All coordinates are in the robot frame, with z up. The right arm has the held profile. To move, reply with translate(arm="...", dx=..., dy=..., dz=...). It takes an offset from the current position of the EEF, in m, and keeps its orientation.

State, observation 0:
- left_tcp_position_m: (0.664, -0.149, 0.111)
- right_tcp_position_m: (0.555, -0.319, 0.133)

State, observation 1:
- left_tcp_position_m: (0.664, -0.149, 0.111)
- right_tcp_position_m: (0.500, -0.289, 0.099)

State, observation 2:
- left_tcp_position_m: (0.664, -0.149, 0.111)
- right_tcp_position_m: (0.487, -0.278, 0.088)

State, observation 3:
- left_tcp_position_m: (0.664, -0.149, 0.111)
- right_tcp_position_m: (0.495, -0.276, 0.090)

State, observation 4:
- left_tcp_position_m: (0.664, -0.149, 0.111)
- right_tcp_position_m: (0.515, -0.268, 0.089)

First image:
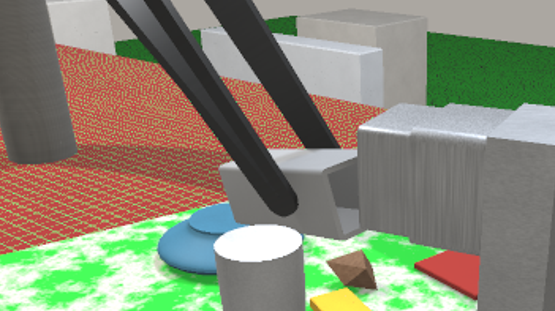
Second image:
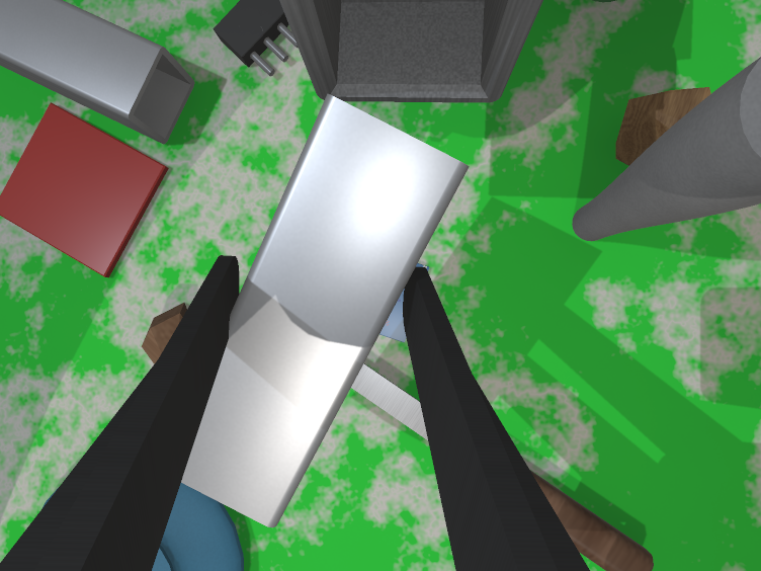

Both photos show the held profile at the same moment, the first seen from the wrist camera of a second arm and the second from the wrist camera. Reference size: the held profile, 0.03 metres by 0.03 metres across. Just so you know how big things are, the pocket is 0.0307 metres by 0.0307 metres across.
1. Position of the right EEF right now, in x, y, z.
(0.515, -0.268, 0.089)

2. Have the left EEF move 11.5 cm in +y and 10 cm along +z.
translate(arm="left", dx=0.000, dy=0.115, dz=0.100)

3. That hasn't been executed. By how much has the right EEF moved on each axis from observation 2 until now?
(0.028, 0.010, 0.001)
